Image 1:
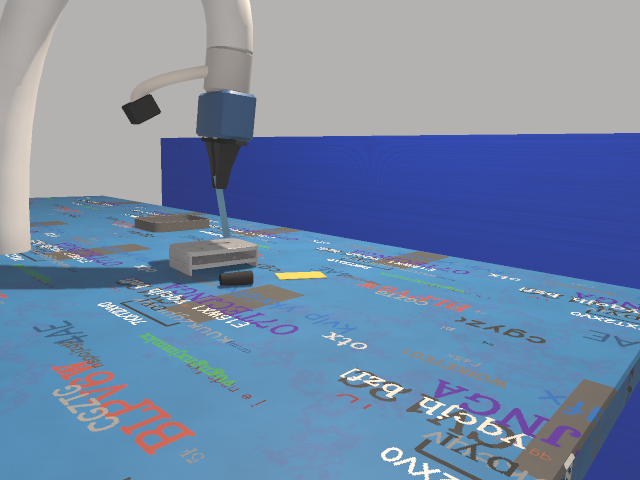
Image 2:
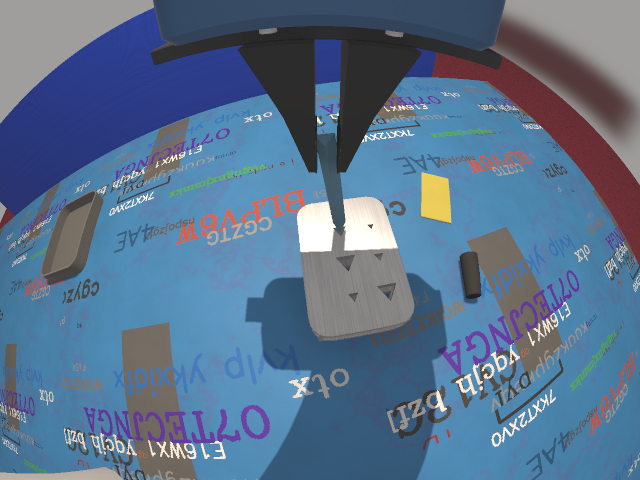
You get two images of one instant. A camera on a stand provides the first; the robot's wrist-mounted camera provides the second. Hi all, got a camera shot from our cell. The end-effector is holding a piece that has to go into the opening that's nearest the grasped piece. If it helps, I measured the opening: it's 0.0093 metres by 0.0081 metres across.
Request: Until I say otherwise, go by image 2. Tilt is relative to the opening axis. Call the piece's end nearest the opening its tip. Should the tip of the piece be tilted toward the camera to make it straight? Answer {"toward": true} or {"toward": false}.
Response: {"toward": true}
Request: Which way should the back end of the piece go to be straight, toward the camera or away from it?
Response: Away from the camera, by 8°.
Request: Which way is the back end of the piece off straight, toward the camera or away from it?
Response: Toward the camera, by 8°.
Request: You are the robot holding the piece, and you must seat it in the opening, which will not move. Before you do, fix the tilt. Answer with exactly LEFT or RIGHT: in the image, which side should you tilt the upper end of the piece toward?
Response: RIGHT
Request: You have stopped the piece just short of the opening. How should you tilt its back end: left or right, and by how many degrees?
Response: Right, 5°
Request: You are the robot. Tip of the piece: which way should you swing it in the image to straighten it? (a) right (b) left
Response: b
